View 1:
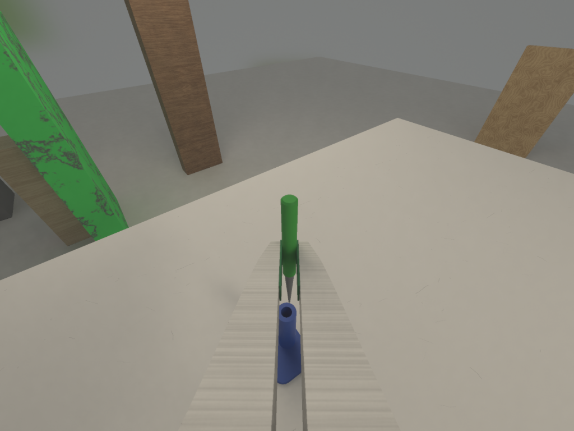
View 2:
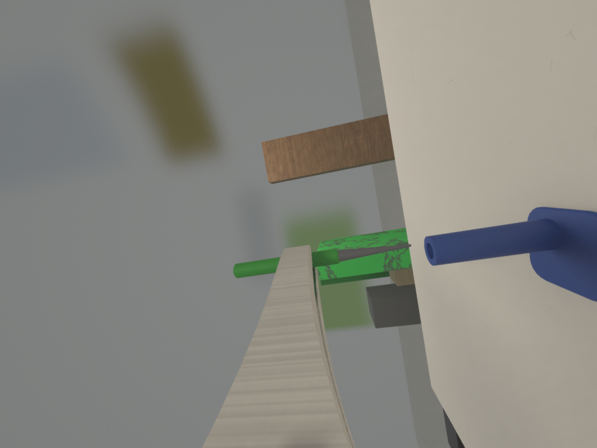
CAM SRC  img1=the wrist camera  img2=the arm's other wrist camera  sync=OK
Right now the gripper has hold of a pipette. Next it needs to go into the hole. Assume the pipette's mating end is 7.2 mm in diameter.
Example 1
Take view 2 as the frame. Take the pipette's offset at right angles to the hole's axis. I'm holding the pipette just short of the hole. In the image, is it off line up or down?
up
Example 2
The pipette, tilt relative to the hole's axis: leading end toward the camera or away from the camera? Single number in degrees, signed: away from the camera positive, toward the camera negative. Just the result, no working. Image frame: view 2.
0.0
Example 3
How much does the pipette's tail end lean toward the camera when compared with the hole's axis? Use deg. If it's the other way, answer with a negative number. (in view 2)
0.0
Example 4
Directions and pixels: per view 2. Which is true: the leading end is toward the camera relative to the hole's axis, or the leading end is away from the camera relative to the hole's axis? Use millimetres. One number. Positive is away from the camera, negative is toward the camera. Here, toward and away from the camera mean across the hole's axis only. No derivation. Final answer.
0.8
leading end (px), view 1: (289, 301)
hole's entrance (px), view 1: (286, 312)
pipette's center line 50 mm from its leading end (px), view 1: (289, 265)
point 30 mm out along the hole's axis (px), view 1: (286, 293)
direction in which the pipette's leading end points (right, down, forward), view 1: [0.01, 0.74, 0.67]
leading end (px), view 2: (410, 245)
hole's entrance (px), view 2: (429, 250)
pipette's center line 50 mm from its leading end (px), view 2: (325, 257)
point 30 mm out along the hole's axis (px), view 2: (376, 258)
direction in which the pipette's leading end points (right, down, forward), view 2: [0.98, -0.17, -0.15]
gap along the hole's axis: 9.2 mm
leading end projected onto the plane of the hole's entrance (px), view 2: (427, 242)
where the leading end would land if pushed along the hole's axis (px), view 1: (289, 307)
